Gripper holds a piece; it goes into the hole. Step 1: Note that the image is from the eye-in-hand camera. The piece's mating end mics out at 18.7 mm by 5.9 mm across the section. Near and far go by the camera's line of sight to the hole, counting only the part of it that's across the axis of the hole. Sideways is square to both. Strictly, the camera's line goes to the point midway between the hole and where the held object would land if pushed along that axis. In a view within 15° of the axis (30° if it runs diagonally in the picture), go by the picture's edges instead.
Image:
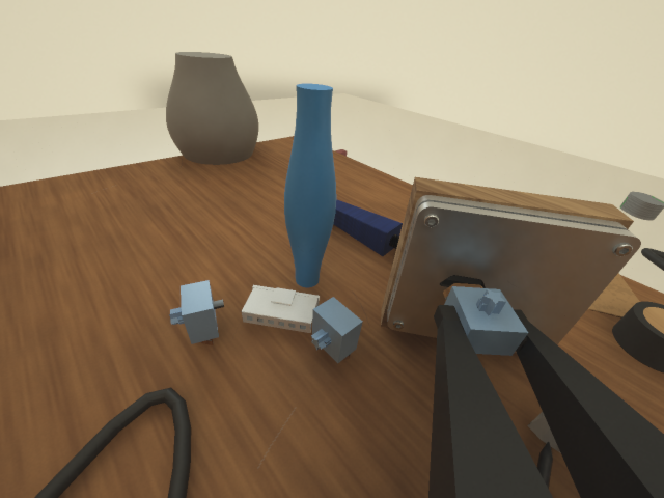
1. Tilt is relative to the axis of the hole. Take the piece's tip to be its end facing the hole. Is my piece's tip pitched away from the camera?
No.
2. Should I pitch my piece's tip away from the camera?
Yes.
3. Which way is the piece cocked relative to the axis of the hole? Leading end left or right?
Left
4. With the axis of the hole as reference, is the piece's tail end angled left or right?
Right
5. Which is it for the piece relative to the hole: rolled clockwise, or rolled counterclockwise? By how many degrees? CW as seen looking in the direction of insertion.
0°
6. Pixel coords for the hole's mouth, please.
(464, 283)
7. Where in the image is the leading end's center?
(465, 288)
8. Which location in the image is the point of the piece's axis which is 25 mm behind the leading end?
(488, 336)
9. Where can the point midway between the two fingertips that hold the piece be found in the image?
(476, 313)
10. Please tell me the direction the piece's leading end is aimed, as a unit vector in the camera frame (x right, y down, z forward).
[0.01, -0.59, 0.80]
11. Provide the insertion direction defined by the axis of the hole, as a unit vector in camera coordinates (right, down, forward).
[0.17, -0.57, 0.80]
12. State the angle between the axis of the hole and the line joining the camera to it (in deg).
43°
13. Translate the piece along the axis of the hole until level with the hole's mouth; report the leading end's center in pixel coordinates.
(463, 282)
